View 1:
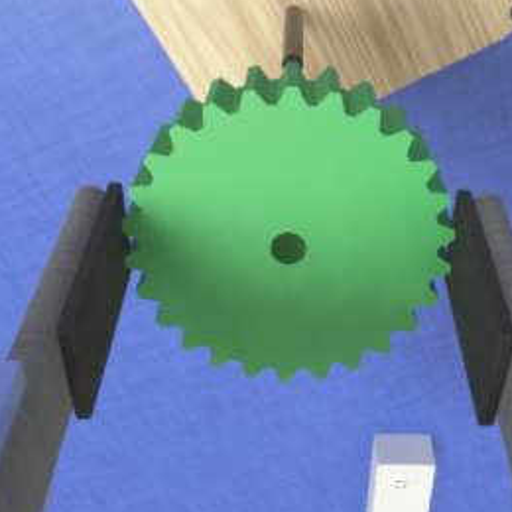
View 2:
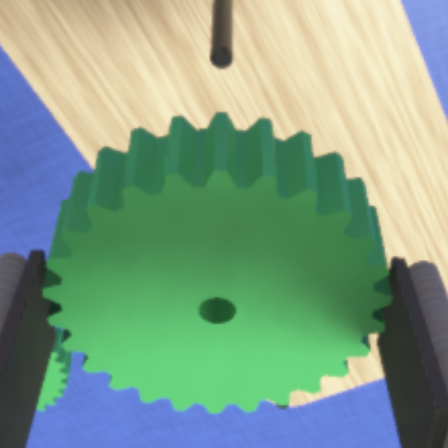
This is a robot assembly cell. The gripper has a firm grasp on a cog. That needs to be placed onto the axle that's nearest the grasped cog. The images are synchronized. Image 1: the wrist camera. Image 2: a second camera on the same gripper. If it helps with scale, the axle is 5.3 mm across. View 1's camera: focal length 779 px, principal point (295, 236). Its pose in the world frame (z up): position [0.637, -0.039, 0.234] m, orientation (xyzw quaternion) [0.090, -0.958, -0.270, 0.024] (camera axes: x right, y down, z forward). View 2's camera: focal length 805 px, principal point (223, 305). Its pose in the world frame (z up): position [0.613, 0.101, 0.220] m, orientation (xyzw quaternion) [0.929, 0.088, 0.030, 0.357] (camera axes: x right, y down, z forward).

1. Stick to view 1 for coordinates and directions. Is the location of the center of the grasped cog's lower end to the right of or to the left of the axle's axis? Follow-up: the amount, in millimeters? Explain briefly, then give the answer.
Leading end at (289, 211), axle at (292, 66)
Gap along the axis ≈ 69.5 mm
Pushed straight on, it lands at (292, 70)
Its miss has a component of 0.4 px left
Scale that way ≈ 4.12 px/mm
Offset = 0.4 / 4.12 = 0.1 mm
=> left, 0.1 mm
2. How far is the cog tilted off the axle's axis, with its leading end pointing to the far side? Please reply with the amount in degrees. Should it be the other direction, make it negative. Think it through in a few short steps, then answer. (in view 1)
If it were straight, the cog would be seen about 30° from end-on
It's seen about 26° from end-on
Its tail end leans 30 - 26 = 4° to the near side, so its leading end points to the far side
=> +4
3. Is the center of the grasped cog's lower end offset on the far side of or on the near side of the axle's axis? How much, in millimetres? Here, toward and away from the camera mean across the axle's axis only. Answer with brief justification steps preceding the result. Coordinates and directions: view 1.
View 1: leading end at (289, 211), axle at (292, 66)
View 2: leading end at (218, 250), axle at (221, 60)
Let g be the gap along the axis, d the offset away from view 1's camera, and s the offset to the right in view 1
s ≈ -0.1 mm
In view 1 it looks 23.7 mm out along the axis: 0.33 g + 0.94 d = 23.7
In view 2 it looks 28.6 mm out along the axis: 0.42 g - 0.91 d = 28.6
Solving: g = 69.7 mm, d = 0.7 mm
=> far side, 0.7 mm
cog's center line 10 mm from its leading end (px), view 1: (288, 239)
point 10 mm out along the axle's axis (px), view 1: (292, 81)
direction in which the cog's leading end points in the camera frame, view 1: [0.00, -0.46, 0.89]
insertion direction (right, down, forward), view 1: [0.00, -0.52, 0.85]
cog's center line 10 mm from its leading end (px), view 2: (217, 296)
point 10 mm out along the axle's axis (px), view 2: (221, 81)
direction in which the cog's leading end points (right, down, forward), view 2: [0.01, -0.72, 0.69]
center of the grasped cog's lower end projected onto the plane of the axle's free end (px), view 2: (222, 56)
